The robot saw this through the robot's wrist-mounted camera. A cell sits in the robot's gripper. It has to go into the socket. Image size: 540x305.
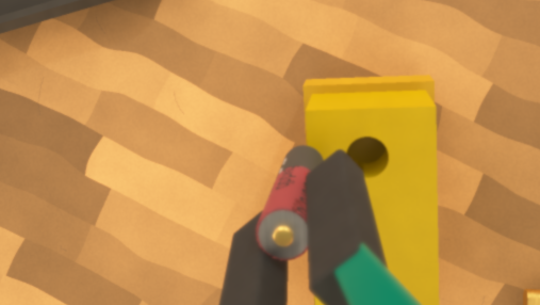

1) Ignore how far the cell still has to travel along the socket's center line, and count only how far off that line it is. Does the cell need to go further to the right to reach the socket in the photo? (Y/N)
Y
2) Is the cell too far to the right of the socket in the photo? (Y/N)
N
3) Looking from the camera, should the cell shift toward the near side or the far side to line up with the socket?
Near side
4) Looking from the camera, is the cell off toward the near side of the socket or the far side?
Far side
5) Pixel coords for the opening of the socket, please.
(367, 157)
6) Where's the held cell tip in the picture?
(303, 164)
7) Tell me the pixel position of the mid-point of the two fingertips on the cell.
(297, 204)
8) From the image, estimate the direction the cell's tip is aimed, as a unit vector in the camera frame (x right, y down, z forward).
[0.10, -0.17, 0.98]
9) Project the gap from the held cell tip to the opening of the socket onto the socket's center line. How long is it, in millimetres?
3.4 mm
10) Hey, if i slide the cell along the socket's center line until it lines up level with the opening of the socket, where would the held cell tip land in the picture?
(305, 161)
